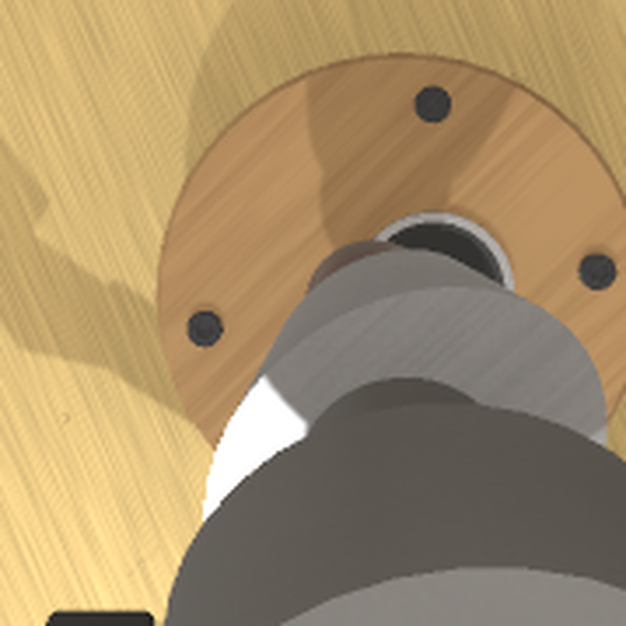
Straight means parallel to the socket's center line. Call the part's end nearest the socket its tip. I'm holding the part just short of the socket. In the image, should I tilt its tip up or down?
Down

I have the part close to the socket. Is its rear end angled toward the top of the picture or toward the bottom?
Bottom

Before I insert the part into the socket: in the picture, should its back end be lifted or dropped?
Lifted

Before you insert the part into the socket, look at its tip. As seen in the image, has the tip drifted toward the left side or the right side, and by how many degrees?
The left side, 3 degrees

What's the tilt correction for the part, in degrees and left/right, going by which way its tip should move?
3° right

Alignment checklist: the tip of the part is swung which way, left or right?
left

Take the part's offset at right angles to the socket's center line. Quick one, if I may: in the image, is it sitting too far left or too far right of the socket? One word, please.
left

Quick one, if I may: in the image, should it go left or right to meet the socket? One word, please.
right
